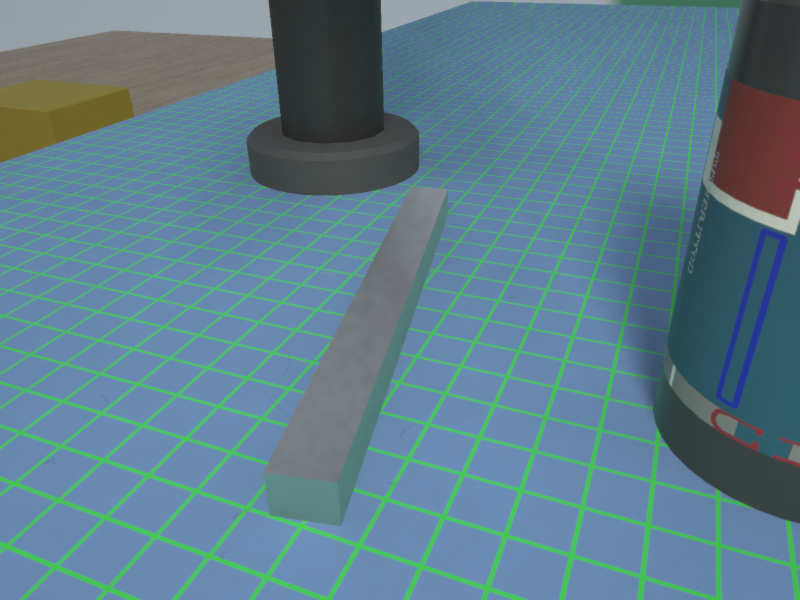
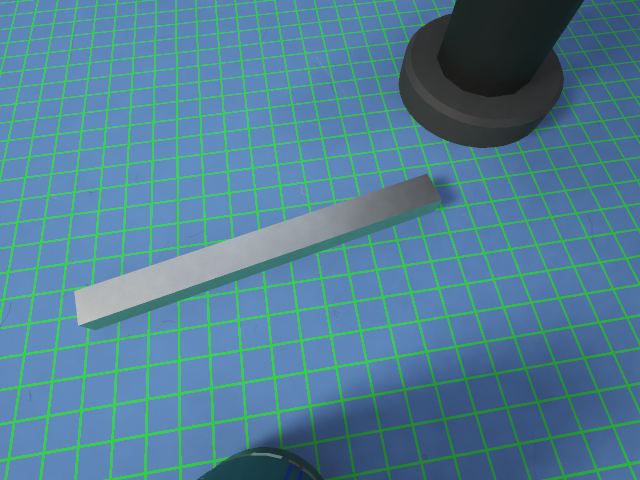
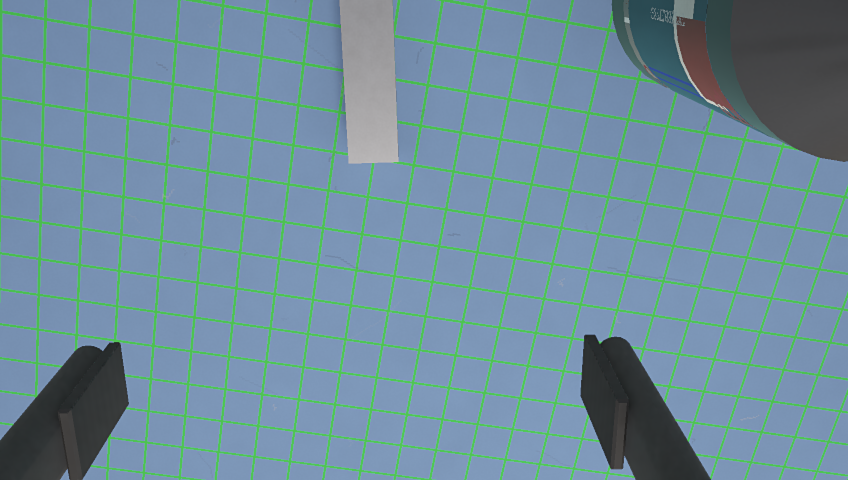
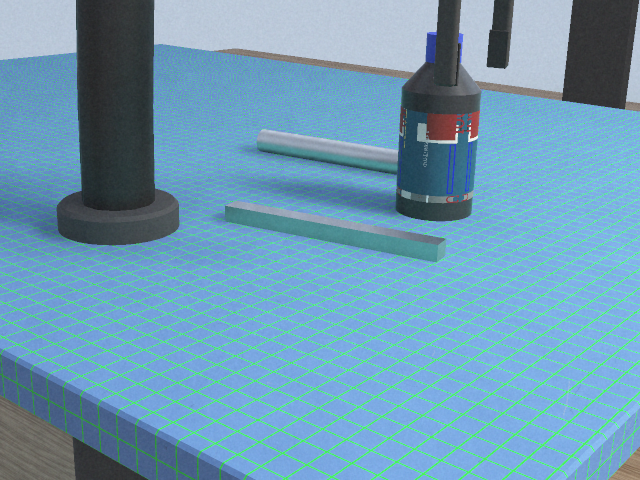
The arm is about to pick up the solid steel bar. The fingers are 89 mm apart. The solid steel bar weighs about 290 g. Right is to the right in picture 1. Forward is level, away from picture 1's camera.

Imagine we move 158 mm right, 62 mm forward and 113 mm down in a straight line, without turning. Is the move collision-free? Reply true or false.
false
